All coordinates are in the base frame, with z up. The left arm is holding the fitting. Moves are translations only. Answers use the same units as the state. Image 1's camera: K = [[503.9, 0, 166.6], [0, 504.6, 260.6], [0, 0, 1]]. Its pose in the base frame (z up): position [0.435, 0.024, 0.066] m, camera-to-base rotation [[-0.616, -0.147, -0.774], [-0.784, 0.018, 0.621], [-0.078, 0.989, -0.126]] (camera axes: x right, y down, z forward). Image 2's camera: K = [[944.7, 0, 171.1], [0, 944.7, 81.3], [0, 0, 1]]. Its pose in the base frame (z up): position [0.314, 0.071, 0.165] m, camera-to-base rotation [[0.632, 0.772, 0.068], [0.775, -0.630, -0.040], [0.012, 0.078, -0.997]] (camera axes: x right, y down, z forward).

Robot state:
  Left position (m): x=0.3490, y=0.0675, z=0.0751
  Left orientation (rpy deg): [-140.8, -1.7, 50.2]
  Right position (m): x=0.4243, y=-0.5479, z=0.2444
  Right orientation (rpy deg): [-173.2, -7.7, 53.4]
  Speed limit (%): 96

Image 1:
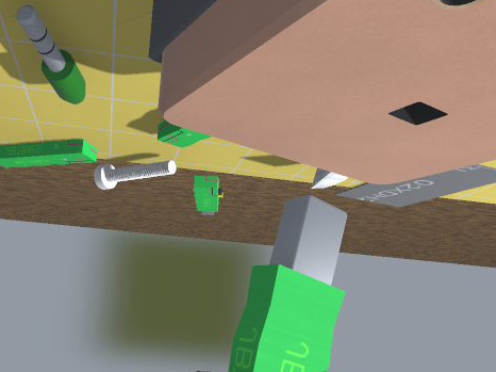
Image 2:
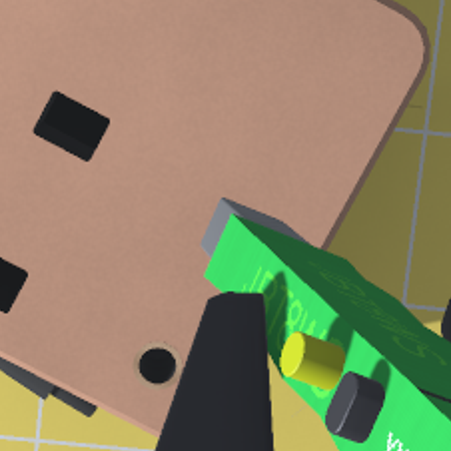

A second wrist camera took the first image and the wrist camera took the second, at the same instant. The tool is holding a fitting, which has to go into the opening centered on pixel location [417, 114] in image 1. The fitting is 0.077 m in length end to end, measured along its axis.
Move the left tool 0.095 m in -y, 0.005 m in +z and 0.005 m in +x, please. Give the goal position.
x=0.3540, y=-0.0275, z=0.0801

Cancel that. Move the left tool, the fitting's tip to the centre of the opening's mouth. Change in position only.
x=-0.0244, y=-0.0123, z=-0.0255
